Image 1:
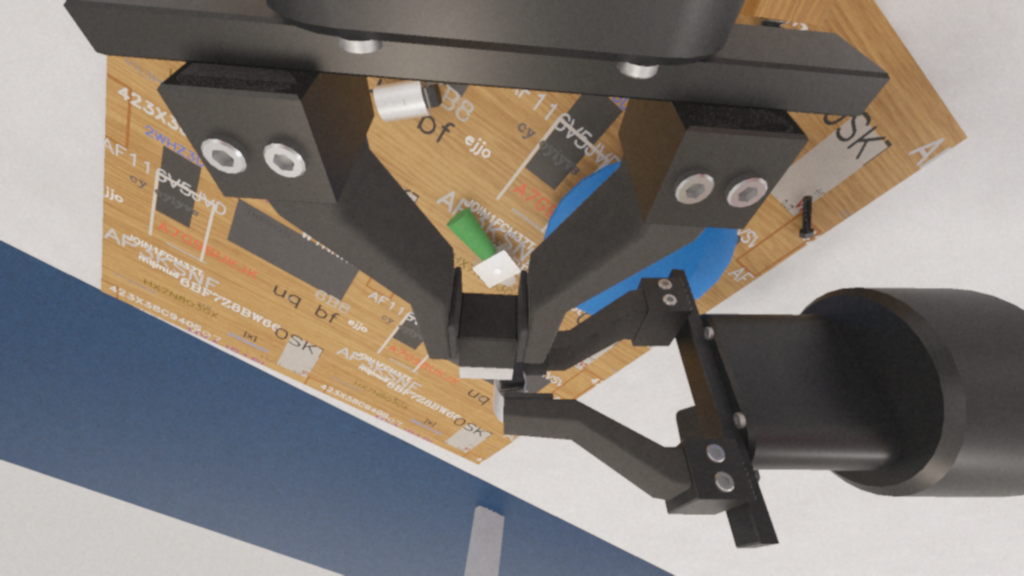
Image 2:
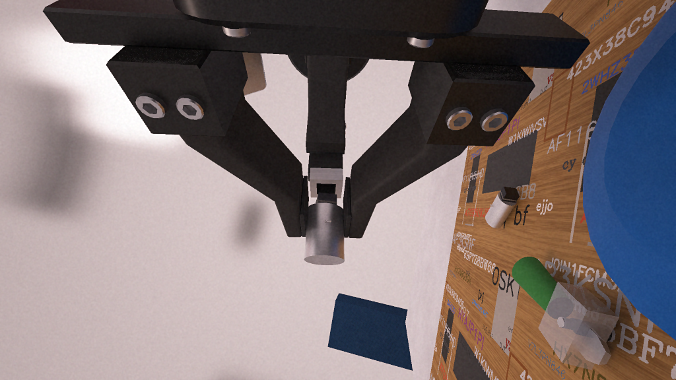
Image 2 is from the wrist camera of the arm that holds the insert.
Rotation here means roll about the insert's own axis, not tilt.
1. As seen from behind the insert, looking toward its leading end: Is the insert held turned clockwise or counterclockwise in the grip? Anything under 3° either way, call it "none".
clockwise
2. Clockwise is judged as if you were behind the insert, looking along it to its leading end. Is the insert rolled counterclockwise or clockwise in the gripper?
clockwise
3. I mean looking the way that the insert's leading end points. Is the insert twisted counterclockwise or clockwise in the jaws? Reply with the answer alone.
clockwise
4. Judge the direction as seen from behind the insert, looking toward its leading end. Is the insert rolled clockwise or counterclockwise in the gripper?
clockwise
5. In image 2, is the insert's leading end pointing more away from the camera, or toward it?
away
